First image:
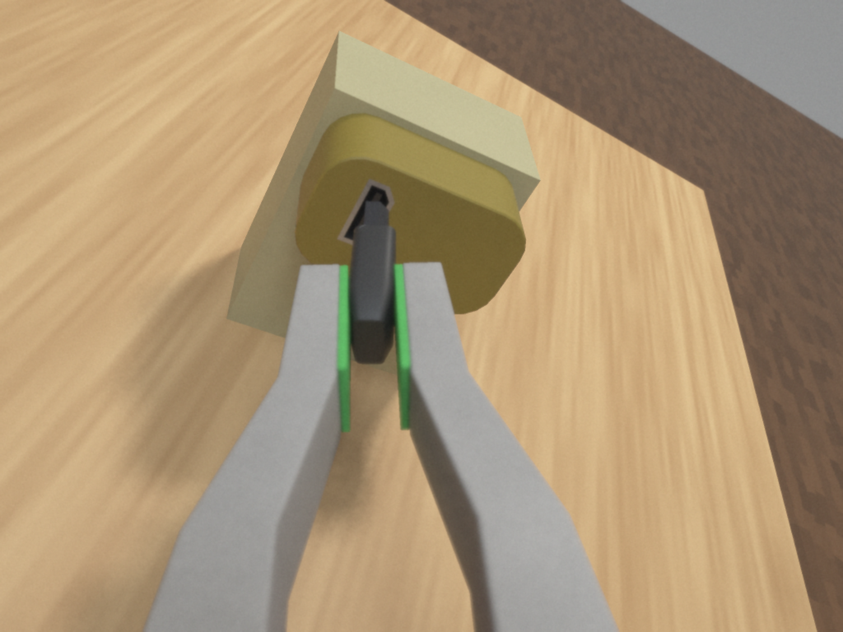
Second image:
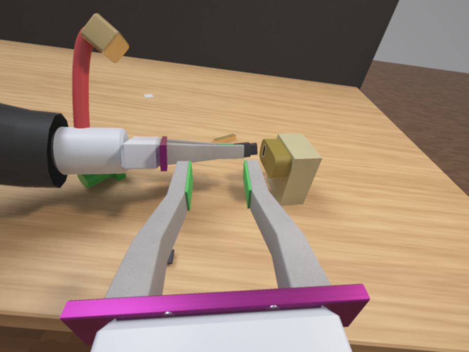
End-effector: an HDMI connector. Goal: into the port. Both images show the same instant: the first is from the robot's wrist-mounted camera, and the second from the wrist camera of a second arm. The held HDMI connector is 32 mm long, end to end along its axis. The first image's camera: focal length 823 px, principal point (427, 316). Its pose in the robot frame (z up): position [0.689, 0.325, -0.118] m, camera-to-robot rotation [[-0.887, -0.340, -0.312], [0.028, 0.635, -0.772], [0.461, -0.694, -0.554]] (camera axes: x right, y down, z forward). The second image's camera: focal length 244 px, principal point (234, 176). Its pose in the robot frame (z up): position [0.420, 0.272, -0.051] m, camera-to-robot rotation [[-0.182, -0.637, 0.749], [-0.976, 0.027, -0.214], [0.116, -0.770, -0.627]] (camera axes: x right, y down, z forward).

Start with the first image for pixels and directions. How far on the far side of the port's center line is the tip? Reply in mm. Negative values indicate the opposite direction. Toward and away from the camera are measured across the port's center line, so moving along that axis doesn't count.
-3.3
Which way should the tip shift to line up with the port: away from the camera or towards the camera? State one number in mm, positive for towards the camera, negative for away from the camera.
-3.3
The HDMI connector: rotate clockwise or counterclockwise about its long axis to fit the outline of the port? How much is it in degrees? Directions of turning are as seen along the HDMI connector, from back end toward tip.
Clockwise, 26°
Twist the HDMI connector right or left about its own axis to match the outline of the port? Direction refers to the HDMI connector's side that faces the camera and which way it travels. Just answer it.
Right
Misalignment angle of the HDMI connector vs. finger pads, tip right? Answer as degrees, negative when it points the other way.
4
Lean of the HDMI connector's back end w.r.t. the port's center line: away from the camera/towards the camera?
Away
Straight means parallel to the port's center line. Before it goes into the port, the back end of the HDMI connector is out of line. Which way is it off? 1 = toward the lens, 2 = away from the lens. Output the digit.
2
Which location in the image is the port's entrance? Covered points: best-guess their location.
(368, 215)
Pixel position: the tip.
(378, 228)
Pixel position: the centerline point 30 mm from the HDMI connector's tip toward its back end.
(369, 335)
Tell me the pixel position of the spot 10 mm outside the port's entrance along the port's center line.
(368, 242)
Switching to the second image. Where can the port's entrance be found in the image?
(263, 150)
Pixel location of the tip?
(257, 148)
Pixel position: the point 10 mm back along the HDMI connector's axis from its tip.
(248, 149)
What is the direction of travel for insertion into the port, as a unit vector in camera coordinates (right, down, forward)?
[0.97, -0.05, 0.24]
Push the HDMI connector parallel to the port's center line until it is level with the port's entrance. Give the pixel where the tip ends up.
(264, 148)
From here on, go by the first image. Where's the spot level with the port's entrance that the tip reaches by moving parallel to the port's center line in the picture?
(377, 202)
